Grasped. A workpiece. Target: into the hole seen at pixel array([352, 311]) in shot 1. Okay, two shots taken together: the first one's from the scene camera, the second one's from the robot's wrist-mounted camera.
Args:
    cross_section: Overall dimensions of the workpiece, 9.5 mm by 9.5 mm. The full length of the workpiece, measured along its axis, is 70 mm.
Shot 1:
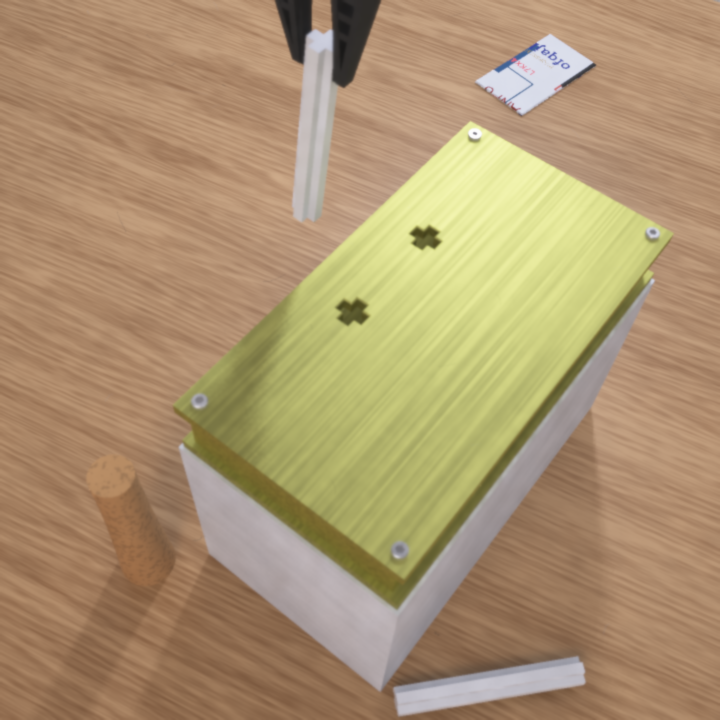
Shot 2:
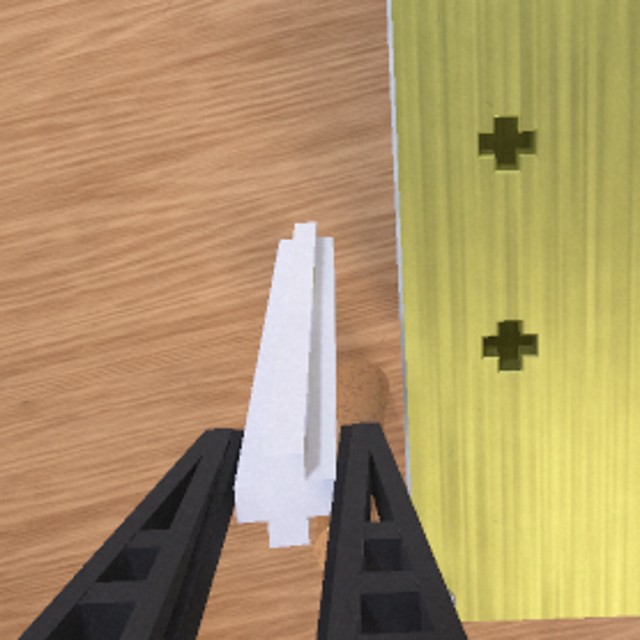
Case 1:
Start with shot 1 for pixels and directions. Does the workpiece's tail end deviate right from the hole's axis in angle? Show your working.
Tip at (306, 211)
50 mm back along its center line: (318, 96)
If it were straight, that would be at (304, 92)
The difference has a component of 14.6 px right
At about 3.53 px/mm, that's 14.6 / 3.53 = 4.1 mm
Its tail end leans asin(4.1 / 50) = 5° that way, so its tip points left
Final answer: yes
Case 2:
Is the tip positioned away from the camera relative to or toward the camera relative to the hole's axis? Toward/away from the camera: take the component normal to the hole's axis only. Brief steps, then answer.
Shot 1: tip at (306, 211), hole at (352, 311)
Shot 2: tip at (307, 248), hole at (510, 347)
Let g be the gap along the axis, d the offset away from shot 1's camera, and s the offset to the right in shot 1
s ≈ -15.0 mm
In shot 1 it looks 32.2 mm out along the axis: 0.58 g + 0.81 d + 0.04 s = 32.2
In shot 2 it looks -25.0 mm out along the axis: 0.48 g - 0.79 d - 0.37 s = -25.0
Solving: g = 1.4 mm, d = 39.5 mm
Final answer: away
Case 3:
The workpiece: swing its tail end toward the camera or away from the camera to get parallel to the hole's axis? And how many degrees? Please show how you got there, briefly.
Tip at (306, 211)
50 mm back along its center line: (318, 96)
If it were straight, that would be at (304, 92)
The difference has a component of 3.7 px toward the camera
At about 2.41 px/mm, that's 3.7 / 2.41 = 1.5 mm
Its tail end leans asin(1.5 / 50) = 2° that way, so its tip points away from the camera
Final answer: away, 2°
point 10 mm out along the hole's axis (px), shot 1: (353, 291)
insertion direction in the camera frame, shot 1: [-0.04, 0.54, 0.84]
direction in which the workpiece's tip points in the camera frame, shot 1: [-0.13, 0.51, 0.85]
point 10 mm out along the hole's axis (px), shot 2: (518, 375)
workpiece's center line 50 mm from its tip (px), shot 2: (295, 393)
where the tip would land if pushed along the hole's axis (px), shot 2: (308, 245)
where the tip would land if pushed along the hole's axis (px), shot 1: (306, 214)
